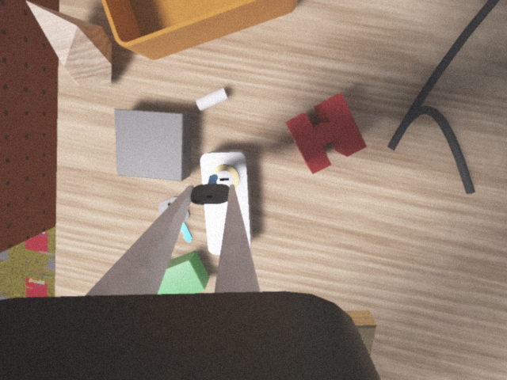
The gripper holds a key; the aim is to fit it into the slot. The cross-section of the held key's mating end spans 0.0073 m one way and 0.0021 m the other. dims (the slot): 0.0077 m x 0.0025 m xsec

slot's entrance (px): (224, 179)
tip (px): (214, 175)
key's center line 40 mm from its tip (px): (209, 200)
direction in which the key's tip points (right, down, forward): [-0.02, -0.44, 0.90]
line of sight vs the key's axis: 23 deg

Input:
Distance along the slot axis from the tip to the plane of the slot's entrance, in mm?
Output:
Hard to tell from this far: probably 0 to 22 mm. A closer look would settle it.
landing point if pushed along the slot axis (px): (216, 173)

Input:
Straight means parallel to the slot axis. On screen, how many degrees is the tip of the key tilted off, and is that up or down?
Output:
12°, up

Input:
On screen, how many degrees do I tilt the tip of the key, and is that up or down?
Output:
12°, down

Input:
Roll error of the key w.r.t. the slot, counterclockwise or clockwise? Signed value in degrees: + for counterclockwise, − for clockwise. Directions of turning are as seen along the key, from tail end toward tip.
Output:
-3

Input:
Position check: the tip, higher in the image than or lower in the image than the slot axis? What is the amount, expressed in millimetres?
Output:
higher, 4.1 mm

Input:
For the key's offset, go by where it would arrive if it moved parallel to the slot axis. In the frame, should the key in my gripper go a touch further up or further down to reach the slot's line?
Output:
down

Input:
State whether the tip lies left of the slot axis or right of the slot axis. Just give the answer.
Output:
left

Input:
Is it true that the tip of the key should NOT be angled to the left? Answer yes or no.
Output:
yes

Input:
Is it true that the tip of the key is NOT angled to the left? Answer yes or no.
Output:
no
